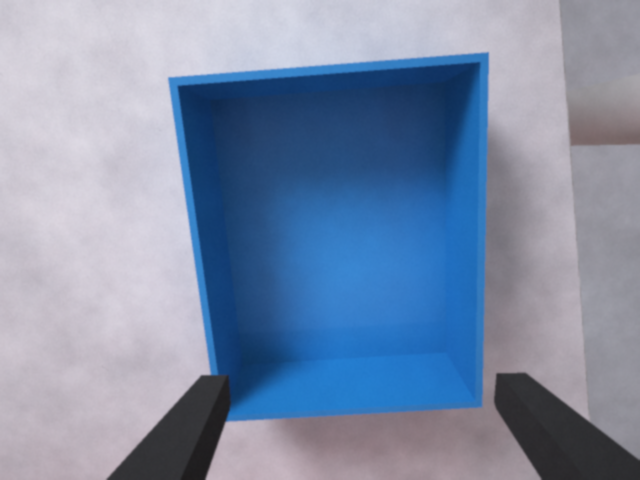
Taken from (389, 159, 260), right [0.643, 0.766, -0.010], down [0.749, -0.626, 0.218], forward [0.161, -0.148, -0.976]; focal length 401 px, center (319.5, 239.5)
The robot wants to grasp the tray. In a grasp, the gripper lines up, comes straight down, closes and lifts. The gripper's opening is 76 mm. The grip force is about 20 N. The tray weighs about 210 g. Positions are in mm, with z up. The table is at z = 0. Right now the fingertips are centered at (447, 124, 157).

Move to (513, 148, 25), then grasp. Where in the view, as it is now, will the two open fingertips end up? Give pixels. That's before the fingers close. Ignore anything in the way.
(377, 317) and (498, 316)

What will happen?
It's held firmly, and lifts cleanly.

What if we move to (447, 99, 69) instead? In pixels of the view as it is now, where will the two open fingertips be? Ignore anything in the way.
(233, 317) and (382, 315)

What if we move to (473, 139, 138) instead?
(326, 384) and (552, 383)
